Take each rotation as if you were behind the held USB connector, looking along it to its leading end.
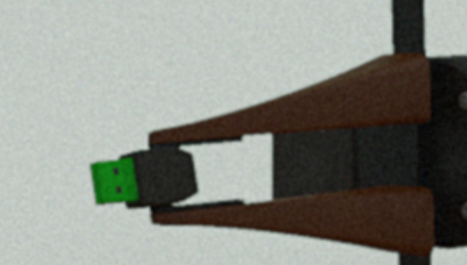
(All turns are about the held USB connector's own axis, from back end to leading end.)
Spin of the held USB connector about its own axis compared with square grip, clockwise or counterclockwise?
Clockwise

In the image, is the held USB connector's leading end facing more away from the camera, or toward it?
Toward

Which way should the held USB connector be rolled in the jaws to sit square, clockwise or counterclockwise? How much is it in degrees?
12.5° counterclockwise
